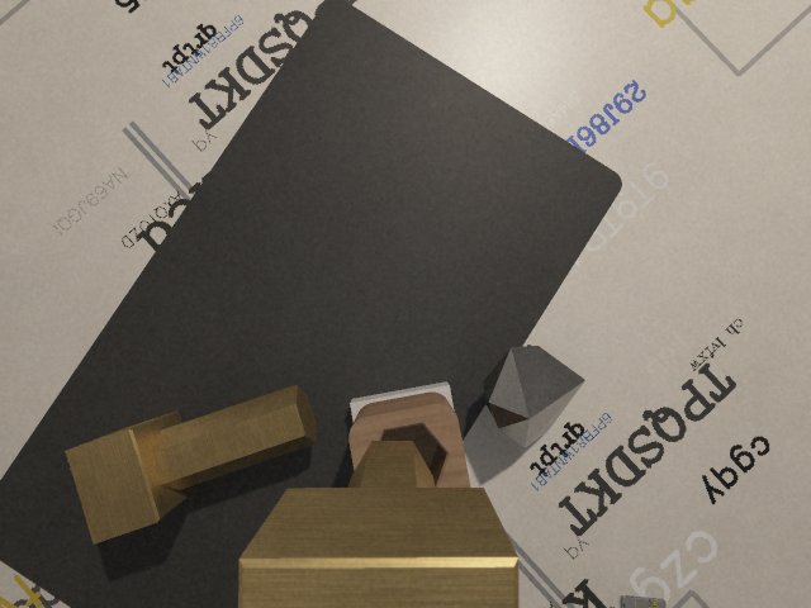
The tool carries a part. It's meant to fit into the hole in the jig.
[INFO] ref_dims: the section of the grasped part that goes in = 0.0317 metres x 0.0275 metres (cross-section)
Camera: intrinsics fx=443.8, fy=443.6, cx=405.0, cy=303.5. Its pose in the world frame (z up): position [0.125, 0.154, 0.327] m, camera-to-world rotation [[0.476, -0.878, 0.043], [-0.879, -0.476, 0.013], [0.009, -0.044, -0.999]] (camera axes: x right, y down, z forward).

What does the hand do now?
Twist the part 10 degrees counterclockwise, as seen from its rear end. Move the part 7 mm right and 3 mm to the far side. Then slide it straight in.
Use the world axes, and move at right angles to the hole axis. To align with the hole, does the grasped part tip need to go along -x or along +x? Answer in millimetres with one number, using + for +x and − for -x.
+1
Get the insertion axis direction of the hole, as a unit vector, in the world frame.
[0.00, 0.00, -1.00]
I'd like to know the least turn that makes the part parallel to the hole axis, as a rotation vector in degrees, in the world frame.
[0, 0, 0]
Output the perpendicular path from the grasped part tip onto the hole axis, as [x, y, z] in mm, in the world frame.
[0.9, -7.5, 0.0]
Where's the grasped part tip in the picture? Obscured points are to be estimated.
(392, 475)
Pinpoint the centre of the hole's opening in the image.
(409, 461)
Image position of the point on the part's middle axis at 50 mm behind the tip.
(388, 537)
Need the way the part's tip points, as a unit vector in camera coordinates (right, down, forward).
[-0.01, 0.04, 1.00]
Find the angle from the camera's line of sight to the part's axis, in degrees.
19 degrees
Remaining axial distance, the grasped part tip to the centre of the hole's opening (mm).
26 mm
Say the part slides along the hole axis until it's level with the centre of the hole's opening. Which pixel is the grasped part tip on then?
(393, 455)
